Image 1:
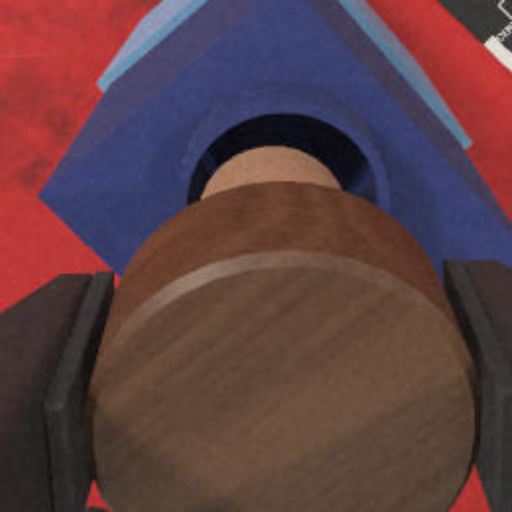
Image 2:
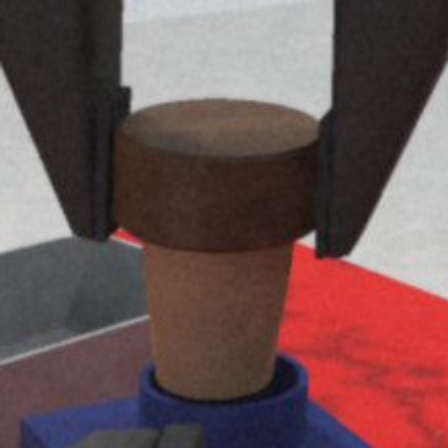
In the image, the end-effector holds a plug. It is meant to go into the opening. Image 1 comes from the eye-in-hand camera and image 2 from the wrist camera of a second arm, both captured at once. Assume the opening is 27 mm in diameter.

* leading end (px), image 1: (272, 214)
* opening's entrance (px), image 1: (283, 204)
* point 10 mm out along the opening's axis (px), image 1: (284, 234)
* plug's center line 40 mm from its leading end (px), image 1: (283, 392)
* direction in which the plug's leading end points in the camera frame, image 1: [-0.05, -0.27, 0.96]
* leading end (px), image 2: (214, 374)
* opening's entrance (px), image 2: (224, 375)
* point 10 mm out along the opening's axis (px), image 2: (225, 323)
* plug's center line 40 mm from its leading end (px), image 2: (221, 162)
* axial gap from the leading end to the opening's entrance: 0.6 mm
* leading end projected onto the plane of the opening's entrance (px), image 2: (214, 377)
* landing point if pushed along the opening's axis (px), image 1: (272, 212)
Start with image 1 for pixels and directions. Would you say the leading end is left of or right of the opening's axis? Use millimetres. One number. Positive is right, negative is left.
-1.5
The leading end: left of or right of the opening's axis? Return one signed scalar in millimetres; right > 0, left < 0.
-1.5
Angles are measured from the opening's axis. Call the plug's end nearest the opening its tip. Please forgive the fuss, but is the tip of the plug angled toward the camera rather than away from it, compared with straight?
Yes
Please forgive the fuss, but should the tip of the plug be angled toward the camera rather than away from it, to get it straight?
No
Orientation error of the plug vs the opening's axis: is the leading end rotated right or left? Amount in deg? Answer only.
left, 1 degree
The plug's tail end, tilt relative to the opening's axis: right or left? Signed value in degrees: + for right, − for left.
1
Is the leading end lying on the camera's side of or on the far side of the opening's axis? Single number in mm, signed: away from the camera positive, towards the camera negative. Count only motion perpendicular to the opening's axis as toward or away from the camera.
1.2
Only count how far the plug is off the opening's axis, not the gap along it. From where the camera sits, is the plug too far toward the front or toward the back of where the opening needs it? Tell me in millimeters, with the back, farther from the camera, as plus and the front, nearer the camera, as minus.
+1.2 mm
